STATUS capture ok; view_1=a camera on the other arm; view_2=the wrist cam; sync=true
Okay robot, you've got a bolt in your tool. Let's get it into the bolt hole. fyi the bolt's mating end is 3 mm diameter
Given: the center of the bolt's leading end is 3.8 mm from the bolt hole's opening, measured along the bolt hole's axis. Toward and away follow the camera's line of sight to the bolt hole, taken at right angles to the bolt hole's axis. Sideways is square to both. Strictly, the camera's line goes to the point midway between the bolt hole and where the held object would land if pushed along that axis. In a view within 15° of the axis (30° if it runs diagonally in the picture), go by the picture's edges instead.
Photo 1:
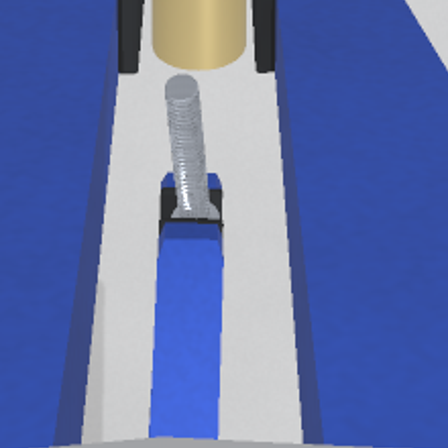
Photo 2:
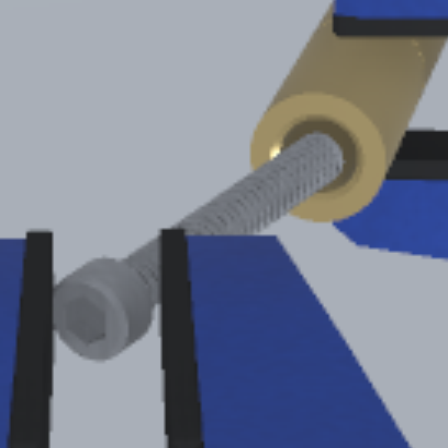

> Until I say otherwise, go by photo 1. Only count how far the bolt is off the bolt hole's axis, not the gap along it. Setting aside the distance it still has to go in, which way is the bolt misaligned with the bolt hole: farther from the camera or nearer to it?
Nearer

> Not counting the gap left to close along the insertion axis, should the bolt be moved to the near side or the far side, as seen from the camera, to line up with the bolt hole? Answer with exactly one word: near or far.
far

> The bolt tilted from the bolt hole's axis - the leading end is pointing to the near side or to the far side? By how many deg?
19 degrees to the near side

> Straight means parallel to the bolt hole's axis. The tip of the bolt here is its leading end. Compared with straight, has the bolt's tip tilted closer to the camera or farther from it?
Closer to the camera.

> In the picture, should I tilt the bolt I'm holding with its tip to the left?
No
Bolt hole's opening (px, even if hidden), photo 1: [199, 43]
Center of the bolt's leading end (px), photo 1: [181, 87]
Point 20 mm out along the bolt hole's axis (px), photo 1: [199, 229]
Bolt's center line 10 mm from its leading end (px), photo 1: [188, 152]
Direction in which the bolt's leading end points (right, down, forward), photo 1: [0.00, -0.69, -0.72]
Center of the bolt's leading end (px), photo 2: [321, 156]
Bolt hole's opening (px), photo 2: [317, 158]
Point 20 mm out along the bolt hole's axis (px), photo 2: [249, 287]
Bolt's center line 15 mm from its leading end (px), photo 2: [181, 253]
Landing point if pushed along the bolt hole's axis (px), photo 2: [333, 134]
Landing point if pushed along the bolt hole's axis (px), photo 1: [181, 49]
